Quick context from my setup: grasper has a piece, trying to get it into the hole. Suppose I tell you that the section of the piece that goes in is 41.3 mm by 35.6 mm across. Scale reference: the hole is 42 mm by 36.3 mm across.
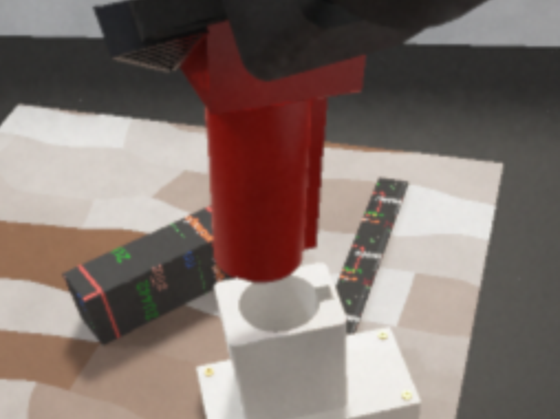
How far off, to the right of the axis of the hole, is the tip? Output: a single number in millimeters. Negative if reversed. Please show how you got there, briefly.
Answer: Tip at [258, 253], hole at [279, 302]
Gap along the axis ≈ 31.7 mm
Pushed straight in, it lands at [267, 310]
Its miss has a component of 13.4 px to the left
Scale that way ≈ 2.3 px/mm
Offset = 13.4 / 2.3 = 5.8 mm
So: -5.8
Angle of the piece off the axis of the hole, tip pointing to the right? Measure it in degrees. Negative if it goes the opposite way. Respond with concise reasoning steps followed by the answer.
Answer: Tip at [258, 253]
50 mm back along its center line: [258, 138]
If it were straight, that would be at [242, 140]
The difference has a component of 15.9 px to the right
At about 2.88 px/mm, that's 15.9 / 2.88 = 5.5 mm
Its top leans asin(5.5 / 50) = 6° that way, so its tip points to the left
So: -6
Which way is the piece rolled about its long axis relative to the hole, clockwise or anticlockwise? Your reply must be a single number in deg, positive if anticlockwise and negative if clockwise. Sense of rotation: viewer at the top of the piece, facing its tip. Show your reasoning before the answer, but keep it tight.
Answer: Across its tip, its midline runs from [209, 264] to [305, 242]
Matched to the hole, that would run from [207, 258] to [309, 248]
So it's rolled about 11° anticlockwise
So: 11
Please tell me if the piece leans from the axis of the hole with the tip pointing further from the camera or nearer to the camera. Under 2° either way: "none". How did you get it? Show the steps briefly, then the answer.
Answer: If it were straight, the piece would be seen about 50° from end-on
It's seen about 51° from end-on
Its top leans 51 - 50 = 1° further from the camera, so its tip points nearer to the camera
So: none
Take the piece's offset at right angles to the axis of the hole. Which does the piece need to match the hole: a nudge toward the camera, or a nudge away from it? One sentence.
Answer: It needs a nudge away from the camera.
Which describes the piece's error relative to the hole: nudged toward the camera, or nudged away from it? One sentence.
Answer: It's nudged toward the camera.
